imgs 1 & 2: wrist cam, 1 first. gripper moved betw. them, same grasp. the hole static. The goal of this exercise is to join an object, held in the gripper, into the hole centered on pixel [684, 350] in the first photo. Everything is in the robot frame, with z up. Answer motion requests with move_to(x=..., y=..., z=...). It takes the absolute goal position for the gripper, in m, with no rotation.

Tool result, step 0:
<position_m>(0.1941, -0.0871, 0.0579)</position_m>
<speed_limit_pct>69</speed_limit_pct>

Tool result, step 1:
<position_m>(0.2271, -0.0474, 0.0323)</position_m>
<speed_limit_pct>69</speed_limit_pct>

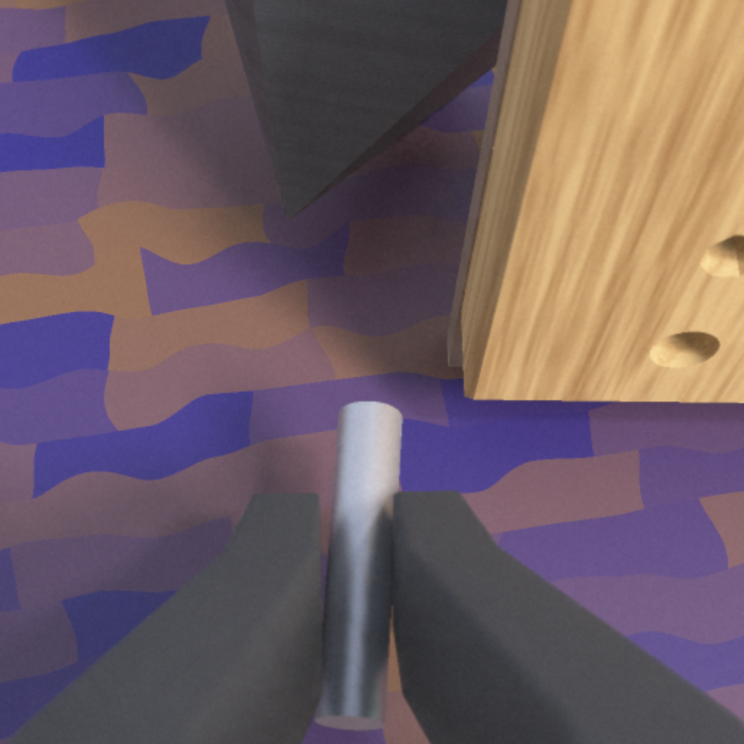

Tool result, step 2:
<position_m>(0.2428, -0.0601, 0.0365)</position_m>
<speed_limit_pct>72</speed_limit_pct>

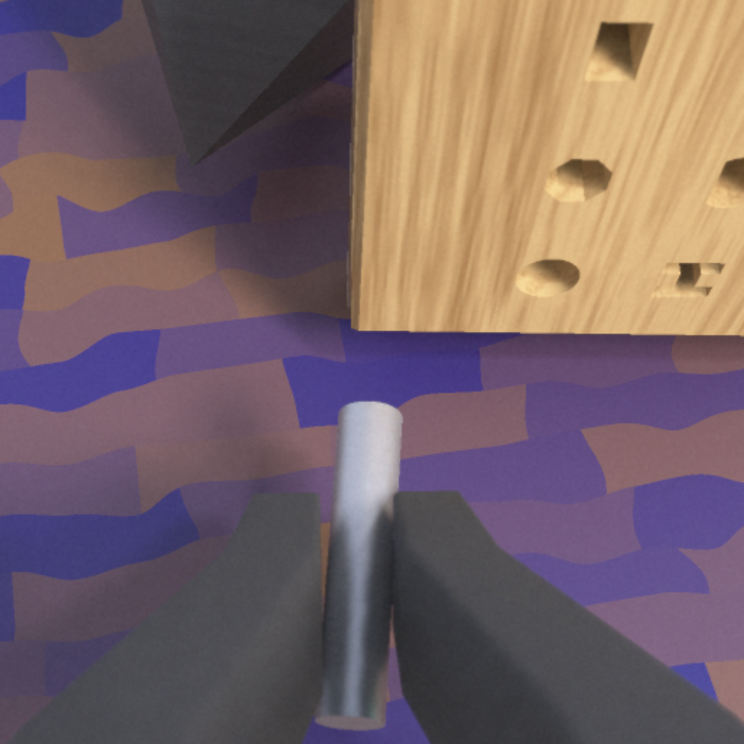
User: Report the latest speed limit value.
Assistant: 72%

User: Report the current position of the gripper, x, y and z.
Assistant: (0.2428, -0.0601, 0.0365)
